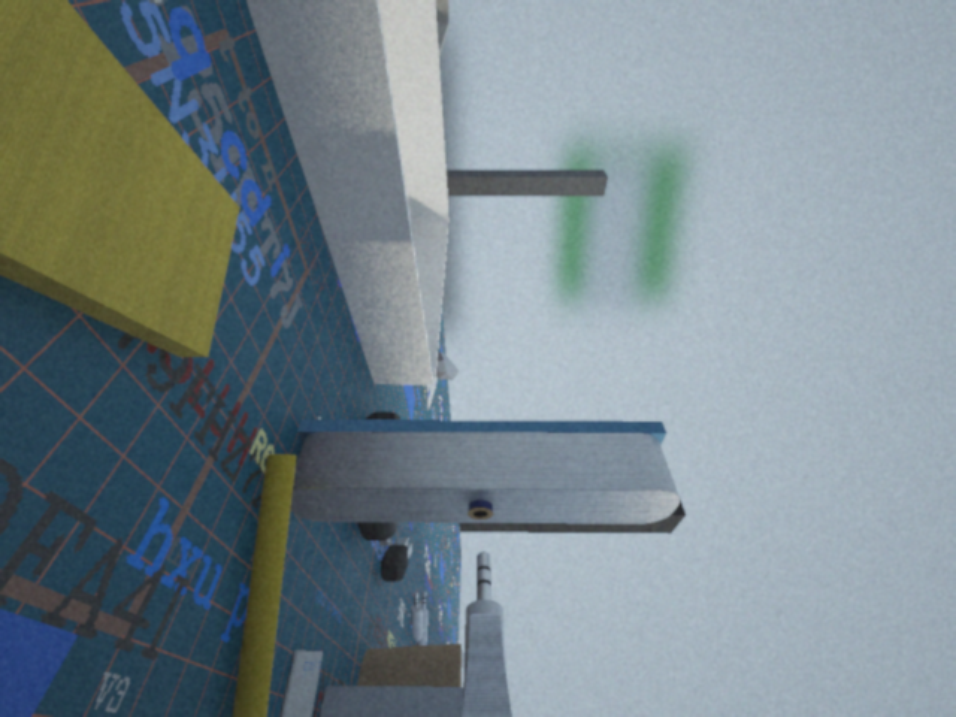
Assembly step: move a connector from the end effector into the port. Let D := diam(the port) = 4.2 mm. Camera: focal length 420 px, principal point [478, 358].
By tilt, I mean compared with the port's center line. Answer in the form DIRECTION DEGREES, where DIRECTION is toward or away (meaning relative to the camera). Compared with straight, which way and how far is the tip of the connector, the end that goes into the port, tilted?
away 14.1
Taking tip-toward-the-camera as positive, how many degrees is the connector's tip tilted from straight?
-14.1 degrees
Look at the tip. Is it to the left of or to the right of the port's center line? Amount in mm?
Right, 1 mm
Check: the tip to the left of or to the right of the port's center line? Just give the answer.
Right
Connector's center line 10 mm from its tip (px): [484, 593]
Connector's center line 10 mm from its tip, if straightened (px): [483, 598]
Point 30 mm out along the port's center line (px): [480, 645]
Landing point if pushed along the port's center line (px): [483, 514]
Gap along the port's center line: 10 mm
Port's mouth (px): [480, 513]
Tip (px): [483, 554]
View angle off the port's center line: 63.9°
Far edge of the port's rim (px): [480, 517]
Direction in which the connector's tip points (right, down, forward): [0.00, -0.49, 0.87]
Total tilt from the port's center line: 14.1°
